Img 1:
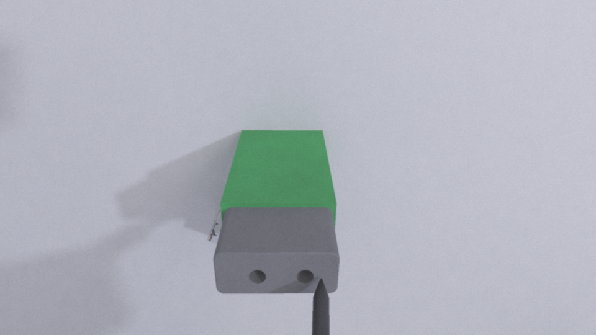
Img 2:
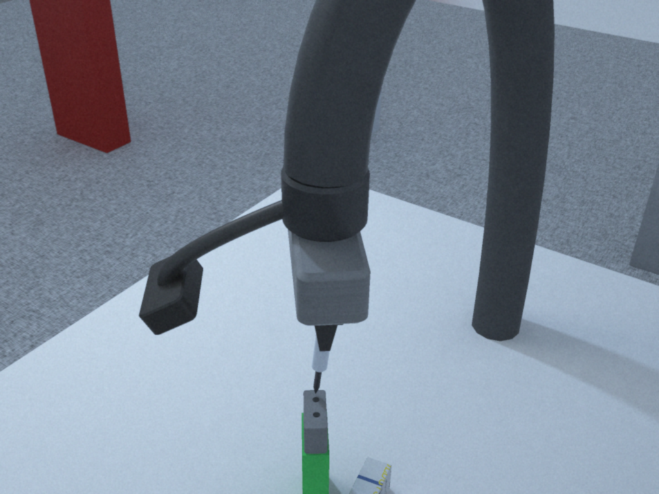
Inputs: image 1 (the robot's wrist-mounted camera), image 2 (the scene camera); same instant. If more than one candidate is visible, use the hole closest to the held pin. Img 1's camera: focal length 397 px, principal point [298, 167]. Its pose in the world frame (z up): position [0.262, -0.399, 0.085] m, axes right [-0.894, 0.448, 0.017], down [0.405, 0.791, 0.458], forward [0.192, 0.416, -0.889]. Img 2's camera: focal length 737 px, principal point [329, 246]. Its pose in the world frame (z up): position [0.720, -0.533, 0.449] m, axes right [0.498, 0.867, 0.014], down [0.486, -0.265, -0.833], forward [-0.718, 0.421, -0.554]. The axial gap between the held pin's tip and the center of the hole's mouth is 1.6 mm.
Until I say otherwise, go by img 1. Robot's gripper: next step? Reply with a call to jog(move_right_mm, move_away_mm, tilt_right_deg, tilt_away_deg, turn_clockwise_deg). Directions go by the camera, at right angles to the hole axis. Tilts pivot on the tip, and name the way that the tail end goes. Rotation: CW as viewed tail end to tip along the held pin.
jog(-6.0, -0.3, 5, -5, 0)
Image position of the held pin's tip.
[321, 279]
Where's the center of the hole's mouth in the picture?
[305, 276]
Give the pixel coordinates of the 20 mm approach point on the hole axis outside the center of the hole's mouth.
[307, 318]
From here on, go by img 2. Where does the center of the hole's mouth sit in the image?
[315, 399]
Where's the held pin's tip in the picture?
[315, 393]
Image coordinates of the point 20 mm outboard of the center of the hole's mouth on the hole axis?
[315, 383]
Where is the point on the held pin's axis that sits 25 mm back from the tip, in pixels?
[318, 374]
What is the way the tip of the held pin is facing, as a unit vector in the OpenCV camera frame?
[-0.11, 0.79, 0.61]
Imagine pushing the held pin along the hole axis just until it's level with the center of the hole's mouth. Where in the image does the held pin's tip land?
[315, 394]
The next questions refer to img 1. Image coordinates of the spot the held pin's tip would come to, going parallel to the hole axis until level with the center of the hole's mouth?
[320, 276]
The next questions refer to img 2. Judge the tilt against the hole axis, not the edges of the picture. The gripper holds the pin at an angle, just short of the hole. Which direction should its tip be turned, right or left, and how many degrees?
Right, 5 degrees
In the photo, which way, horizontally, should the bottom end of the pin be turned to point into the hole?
Right
